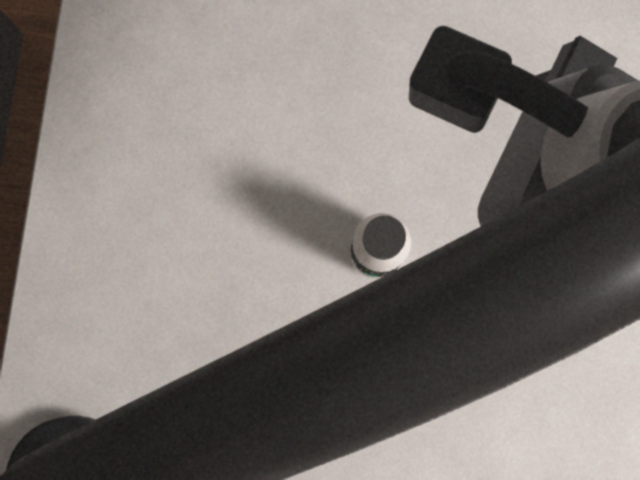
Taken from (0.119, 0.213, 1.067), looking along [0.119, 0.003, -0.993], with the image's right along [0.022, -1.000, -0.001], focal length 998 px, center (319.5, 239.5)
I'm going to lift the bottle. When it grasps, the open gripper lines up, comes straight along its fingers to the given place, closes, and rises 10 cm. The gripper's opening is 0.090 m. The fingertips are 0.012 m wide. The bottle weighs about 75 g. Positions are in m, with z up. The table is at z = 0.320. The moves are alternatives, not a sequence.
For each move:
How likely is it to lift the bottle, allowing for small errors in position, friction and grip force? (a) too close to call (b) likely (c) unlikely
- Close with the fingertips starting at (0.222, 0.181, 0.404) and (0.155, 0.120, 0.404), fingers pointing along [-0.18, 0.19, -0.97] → a
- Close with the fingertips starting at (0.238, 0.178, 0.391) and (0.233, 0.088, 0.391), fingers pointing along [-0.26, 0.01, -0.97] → c
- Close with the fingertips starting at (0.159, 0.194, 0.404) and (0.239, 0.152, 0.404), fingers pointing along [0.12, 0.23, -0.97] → b
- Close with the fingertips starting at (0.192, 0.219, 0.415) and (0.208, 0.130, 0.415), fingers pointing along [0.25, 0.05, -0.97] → b
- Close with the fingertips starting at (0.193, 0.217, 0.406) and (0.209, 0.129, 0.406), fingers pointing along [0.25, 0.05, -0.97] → b
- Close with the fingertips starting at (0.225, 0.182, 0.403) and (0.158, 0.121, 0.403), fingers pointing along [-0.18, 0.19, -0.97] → c
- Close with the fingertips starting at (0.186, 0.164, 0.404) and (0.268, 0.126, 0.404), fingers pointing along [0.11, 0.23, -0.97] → c
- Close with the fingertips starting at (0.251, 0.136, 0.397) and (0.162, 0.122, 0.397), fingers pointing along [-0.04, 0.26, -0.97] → c
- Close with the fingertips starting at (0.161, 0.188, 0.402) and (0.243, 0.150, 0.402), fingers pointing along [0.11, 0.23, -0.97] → b
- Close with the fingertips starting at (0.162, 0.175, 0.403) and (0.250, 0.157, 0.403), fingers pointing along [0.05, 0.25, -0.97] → b
